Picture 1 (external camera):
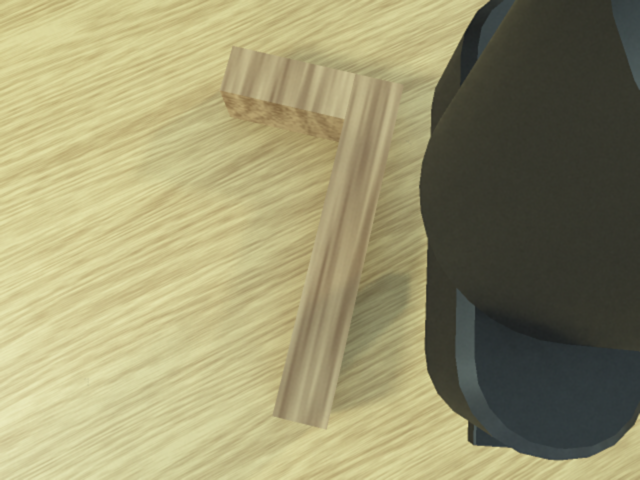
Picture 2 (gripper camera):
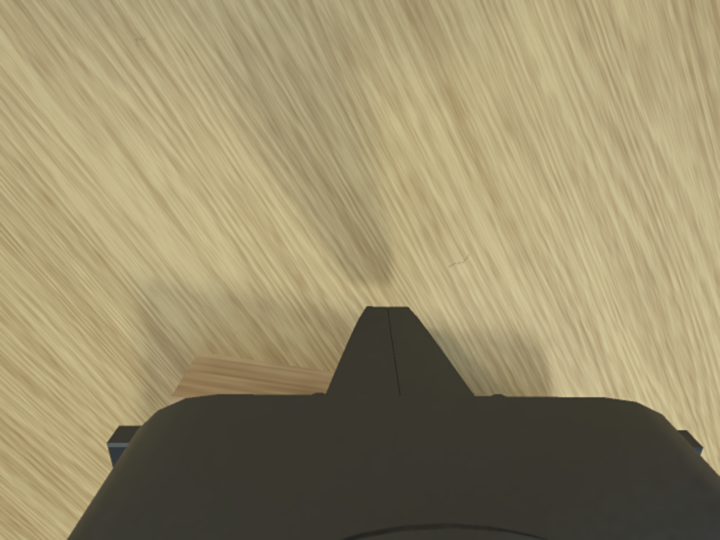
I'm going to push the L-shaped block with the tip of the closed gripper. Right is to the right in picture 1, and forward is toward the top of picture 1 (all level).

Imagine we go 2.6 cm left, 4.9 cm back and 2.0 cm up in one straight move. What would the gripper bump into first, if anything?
Nothing
